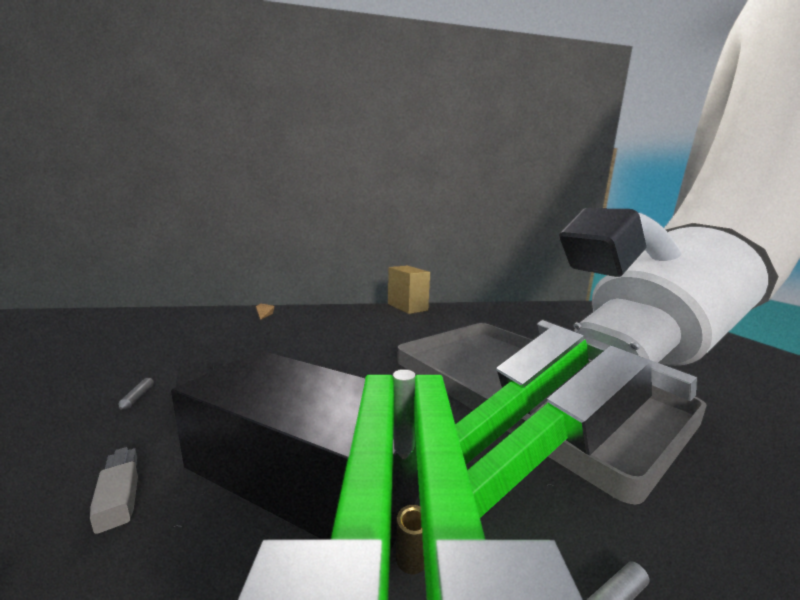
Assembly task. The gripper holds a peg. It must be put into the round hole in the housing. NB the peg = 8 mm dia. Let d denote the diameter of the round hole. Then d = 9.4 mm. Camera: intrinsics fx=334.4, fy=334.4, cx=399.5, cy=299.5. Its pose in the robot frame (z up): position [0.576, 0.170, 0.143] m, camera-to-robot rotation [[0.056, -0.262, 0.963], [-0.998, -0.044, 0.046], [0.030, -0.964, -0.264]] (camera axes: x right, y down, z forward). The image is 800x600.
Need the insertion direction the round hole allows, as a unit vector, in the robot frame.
[0.00, 0.00, -1.00]

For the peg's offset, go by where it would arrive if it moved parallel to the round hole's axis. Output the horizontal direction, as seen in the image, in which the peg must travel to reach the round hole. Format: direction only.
right

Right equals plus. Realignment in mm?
5 mm

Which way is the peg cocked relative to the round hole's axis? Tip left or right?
Right

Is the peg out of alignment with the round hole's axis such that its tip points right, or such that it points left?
Right

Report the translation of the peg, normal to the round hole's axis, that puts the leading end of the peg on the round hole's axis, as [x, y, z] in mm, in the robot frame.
[-3.0, -5.0, 0.0]

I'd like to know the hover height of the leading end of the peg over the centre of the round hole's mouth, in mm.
27 mm

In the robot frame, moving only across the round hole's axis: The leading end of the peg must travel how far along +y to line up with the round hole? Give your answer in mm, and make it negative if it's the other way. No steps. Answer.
-5

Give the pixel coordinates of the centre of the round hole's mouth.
(413, 518)

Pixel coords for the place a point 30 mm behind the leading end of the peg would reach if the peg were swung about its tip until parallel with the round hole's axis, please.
(406, 389)

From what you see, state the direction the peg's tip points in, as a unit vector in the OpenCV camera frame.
[0.00, 0.97, 0.24]

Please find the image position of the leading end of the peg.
(403, 457)

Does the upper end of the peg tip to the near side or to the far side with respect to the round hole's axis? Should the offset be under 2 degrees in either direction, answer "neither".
neither

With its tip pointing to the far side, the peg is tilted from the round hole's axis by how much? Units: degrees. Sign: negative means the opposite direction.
-1

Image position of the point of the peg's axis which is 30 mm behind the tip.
(404, 388)

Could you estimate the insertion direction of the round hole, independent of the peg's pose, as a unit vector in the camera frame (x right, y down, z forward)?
[-0.03, 0.96, 0.26]

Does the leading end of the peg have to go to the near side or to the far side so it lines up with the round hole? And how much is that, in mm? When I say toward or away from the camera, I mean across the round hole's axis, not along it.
Near side, 3 mm

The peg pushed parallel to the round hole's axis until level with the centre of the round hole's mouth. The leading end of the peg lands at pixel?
(401, 511)

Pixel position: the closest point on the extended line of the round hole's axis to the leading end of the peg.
(416, 463)

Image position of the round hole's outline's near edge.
(413, 529)
